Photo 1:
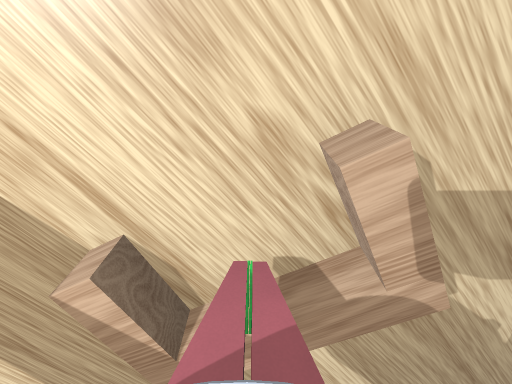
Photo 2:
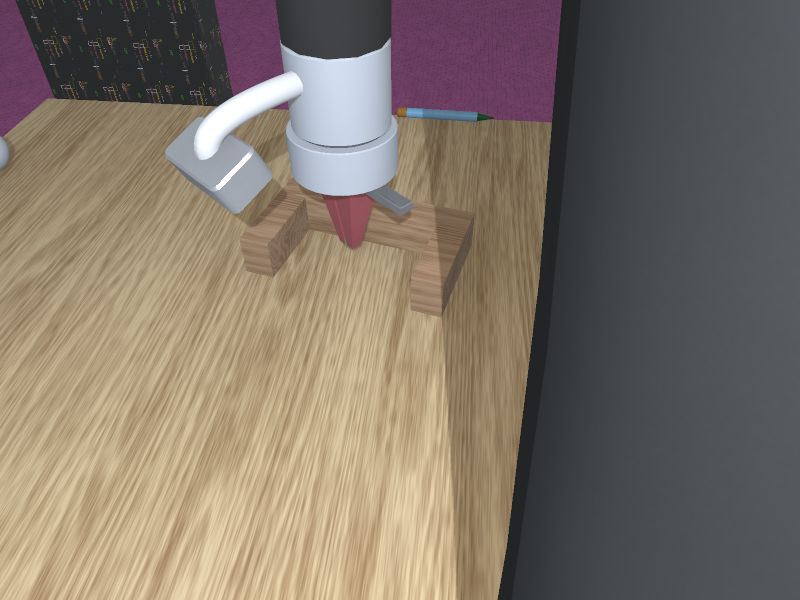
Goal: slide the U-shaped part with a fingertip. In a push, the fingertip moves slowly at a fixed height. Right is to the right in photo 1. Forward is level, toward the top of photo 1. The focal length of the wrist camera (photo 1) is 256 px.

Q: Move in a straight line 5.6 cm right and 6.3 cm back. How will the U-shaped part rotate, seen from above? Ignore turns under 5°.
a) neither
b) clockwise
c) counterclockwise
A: b
